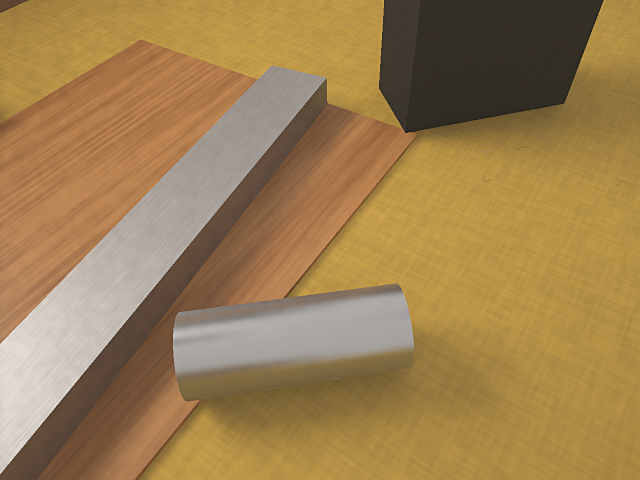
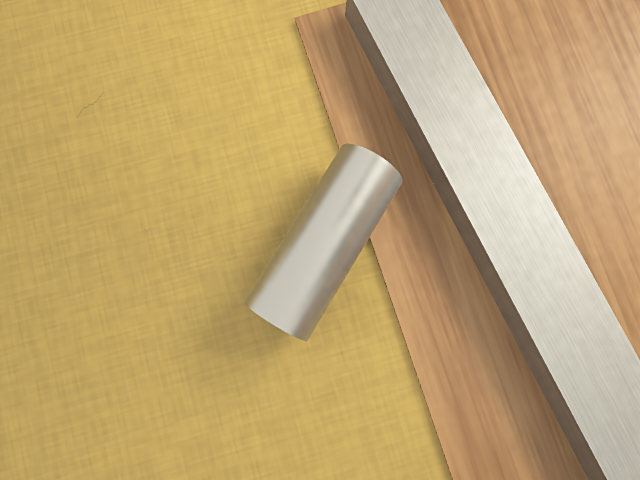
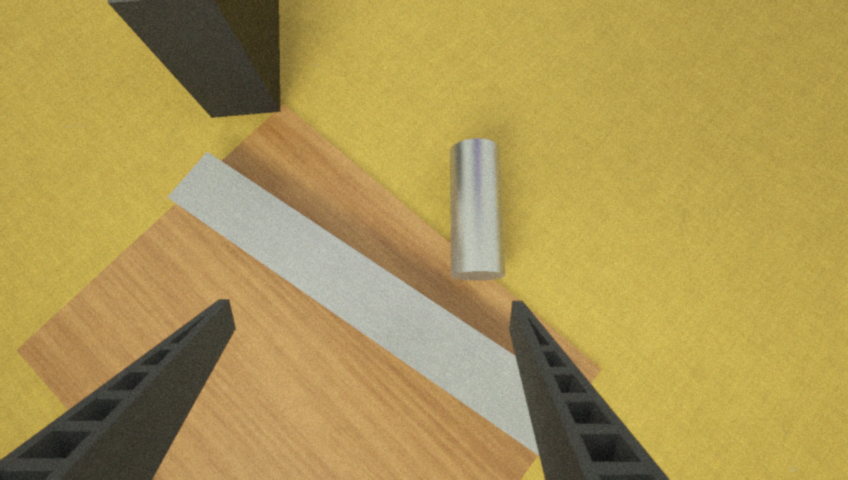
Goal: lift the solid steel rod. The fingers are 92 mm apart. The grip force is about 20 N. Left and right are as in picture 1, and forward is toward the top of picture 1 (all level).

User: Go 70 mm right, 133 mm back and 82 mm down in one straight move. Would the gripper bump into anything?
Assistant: No
